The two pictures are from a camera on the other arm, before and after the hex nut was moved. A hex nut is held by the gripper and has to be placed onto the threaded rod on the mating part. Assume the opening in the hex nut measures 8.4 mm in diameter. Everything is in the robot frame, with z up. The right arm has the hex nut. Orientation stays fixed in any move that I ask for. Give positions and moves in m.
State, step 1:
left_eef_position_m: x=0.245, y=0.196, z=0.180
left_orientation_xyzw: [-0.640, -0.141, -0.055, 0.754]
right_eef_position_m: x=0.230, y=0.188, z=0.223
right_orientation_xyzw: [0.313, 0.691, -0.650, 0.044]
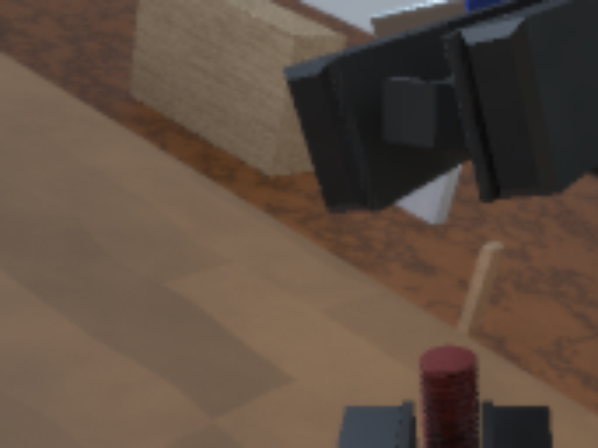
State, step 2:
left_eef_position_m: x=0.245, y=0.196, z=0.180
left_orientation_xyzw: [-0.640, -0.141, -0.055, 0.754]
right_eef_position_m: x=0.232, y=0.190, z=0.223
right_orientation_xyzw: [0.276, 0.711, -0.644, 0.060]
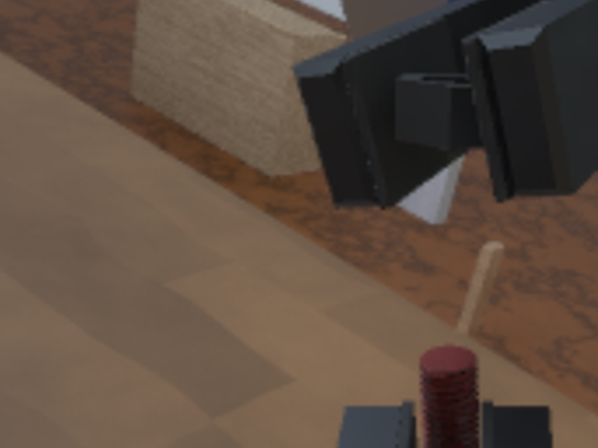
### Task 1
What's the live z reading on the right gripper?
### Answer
0.223
